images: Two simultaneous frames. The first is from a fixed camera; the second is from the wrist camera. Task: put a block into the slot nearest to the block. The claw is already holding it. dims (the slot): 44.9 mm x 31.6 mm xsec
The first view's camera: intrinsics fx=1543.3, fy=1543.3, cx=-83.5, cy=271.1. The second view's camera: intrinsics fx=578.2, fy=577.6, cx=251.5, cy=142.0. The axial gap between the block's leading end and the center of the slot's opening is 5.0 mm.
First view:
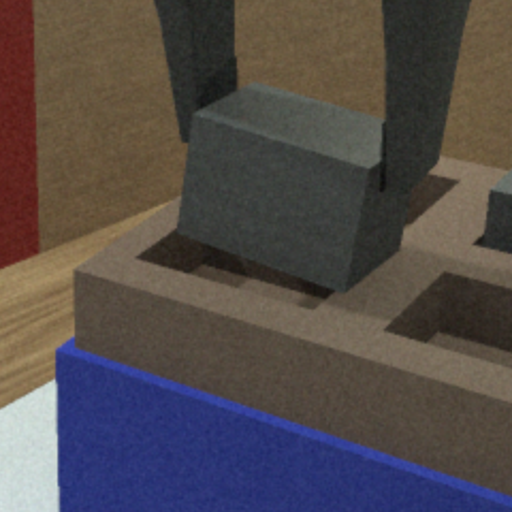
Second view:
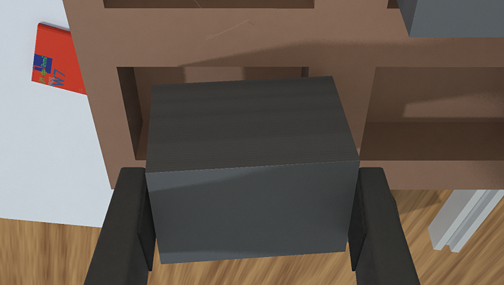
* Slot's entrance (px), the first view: (255, 255)
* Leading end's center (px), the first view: (287, 241)
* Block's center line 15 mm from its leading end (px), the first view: (297, 181)
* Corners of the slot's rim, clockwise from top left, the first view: (134, 258), (204, 208), (377, 253), (313, 310)
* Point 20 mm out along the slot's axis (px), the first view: (258, 176)
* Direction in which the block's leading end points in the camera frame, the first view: [-0.04, 0.88, 0.47]
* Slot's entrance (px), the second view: (215, 117)
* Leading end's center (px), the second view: (243, 127)
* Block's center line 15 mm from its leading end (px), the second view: (248, 169)
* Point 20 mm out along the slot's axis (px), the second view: (211, 176)
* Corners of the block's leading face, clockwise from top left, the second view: (152, 84), (332, 75), (322, 164), (164, 173)
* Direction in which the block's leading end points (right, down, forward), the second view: [-0.08, -0.65, 0.75]
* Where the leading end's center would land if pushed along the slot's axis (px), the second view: (244, 113)
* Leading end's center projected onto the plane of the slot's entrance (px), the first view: (286, 261)
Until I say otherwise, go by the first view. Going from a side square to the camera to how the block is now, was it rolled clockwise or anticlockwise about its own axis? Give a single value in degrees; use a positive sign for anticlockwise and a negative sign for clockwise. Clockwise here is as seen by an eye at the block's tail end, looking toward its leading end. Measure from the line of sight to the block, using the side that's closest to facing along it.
-23.2
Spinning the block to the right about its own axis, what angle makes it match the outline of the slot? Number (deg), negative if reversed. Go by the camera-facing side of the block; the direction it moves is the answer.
-0.1
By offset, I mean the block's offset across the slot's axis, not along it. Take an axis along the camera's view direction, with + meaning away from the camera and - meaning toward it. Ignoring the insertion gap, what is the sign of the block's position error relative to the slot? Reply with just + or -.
-
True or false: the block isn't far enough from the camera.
True
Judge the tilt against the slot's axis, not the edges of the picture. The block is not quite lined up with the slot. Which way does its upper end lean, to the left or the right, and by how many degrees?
To the right, 5.8°
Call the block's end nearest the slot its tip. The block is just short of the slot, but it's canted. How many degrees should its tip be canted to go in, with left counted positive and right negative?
-5.8°
